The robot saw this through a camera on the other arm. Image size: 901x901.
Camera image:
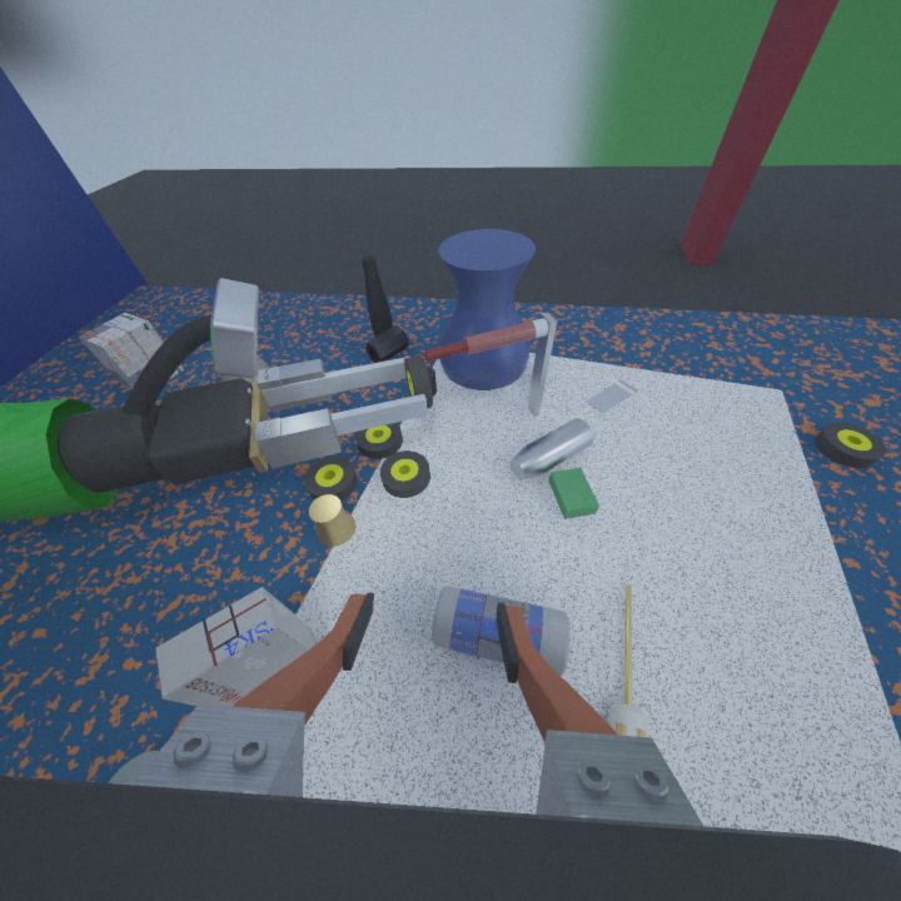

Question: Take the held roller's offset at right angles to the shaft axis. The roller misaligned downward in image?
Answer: Yes

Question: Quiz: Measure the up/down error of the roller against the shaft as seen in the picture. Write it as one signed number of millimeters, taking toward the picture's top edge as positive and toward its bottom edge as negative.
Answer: -19.0 mm

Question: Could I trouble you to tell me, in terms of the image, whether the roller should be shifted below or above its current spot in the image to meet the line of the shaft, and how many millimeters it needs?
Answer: Above, 19.0 mm

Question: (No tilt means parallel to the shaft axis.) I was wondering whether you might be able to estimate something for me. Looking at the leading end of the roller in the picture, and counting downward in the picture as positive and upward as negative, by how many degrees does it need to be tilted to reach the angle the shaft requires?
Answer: -3°
